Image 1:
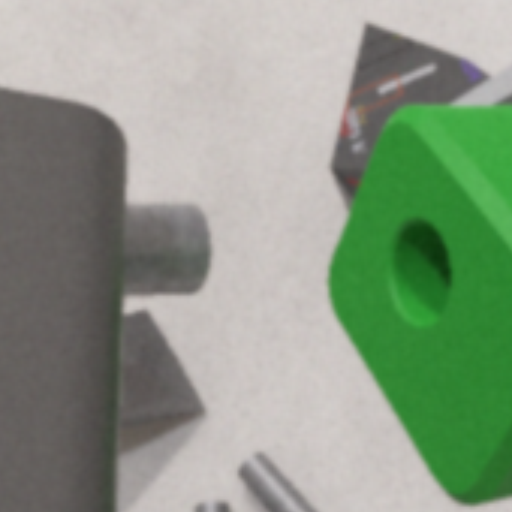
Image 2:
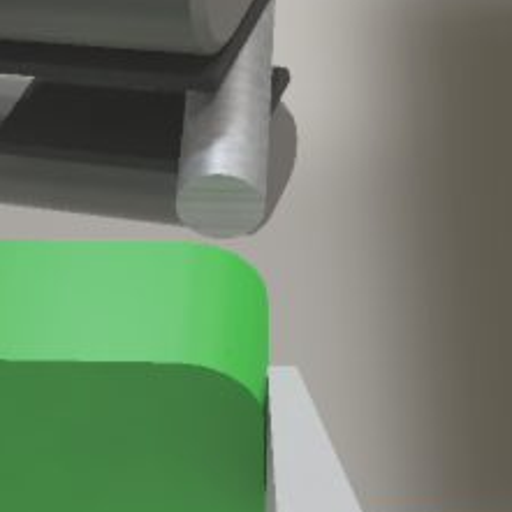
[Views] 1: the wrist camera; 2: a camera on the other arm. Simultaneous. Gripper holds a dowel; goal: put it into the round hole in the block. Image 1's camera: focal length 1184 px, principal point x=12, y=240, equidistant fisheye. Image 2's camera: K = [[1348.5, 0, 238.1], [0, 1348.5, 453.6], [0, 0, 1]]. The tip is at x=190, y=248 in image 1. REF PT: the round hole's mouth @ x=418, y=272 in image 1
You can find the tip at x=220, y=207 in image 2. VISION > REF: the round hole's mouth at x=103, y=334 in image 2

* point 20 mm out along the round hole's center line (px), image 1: x=256, y=287
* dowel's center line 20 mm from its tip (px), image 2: x=229, y=85
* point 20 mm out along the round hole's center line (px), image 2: x=122, y=197
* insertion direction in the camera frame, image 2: [-0.04, 0.78, -0.62]
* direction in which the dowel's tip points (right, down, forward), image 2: [-0.05, 0.82, -0.57]
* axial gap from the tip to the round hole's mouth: 22 mm
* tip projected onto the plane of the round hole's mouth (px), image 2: x=209, y=360
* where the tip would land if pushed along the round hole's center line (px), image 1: x=365, y=235
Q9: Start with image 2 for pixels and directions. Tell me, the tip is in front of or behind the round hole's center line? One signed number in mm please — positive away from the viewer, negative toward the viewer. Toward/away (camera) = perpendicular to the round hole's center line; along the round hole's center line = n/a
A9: 2
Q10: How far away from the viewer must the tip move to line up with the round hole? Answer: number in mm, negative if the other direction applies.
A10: -2
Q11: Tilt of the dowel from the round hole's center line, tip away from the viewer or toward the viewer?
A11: away
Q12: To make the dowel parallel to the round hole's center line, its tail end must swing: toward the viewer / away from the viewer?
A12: away
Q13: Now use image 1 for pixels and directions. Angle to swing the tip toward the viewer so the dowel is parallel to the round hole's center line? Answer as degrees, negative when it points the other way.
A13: 2.1
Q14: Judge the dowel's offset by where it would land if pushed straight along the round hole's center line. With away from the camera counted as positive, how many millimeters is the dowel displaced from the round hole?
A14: 10 mm
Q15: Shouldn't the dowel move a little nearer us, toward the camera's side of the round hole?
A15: Yes
